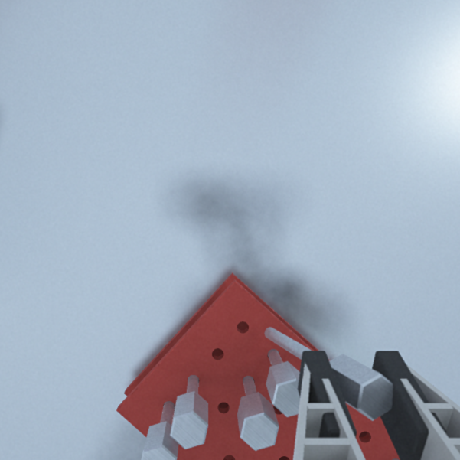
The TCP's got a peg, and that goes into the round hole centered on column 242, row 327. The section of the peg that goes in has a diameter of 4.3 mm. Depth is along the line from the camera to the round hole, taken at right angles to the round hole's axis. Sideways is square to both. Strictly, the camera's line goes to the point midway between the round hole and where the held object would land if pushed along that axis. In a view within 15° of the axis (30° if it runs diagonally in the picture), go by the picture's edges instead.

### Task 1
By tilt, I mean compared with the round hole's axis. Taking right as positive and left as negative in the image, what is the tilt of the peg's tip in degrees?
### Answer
-18°
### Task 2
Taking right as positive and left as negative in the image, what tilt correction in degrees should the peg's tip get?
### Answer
18°
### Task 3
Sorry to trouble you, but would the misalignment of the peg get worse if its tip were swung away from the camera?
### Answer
No
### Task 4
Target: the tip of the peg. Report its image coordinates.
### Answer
(269, 332)
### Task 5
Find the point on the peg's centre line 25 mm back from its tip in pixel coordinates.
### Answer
(305, 354)
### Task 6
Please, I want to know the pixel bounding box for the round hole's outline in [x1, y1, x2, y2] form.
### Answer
[236, 321, 248, 333]
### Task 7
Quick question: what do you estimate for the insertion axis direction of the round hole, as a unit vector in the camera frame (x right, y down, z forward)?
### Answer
[0.04, -0.06, 1.00]
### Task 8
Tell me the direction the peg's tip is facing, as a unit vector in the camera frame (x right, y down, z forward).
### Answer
[-0.30, -0.08, 0.95]
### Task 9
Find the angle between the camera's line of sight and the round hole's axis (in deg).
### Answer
15
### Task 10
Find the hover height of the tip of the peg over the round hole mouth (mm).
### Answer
8.2
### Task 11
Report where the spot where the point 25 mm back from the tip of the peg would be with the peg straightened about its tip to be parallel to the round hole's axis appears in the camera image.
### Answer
(279, 354)
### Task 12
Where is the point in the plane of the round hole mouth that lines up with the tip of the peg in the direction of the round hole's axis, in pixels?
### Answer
(267, 327)
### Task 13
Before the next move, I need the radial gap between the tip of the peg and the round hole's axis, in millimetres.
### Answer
9.4
